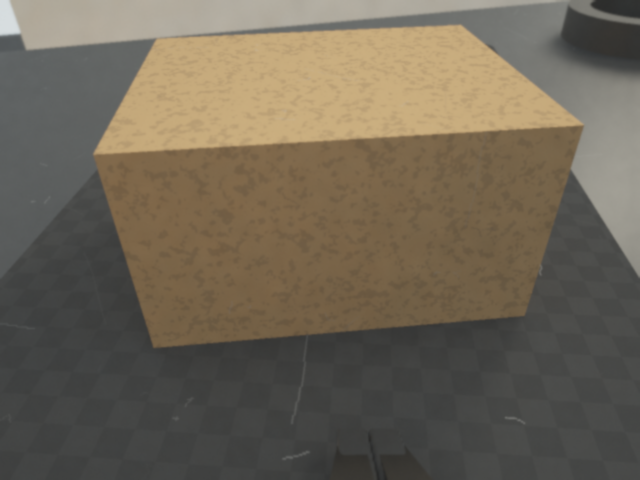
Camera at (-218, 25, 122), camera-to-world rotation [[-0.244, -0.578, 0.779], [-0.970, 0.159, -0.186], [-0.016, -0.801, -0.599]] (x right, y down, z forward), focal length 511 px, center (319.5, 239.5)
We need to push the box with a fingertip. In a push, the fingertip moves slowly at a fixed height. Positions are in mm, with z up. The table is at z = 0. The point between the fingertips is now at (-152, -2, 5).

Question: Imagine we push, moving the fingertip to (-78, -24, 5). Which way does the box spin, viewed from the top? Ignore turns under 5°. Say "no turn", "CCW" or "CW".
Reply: CCW

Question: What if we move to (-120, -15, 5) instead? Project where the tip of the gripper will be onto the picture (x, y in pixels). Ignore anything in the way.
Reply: (373, 340)

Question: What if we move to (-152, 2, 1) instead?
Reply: (352, 457)
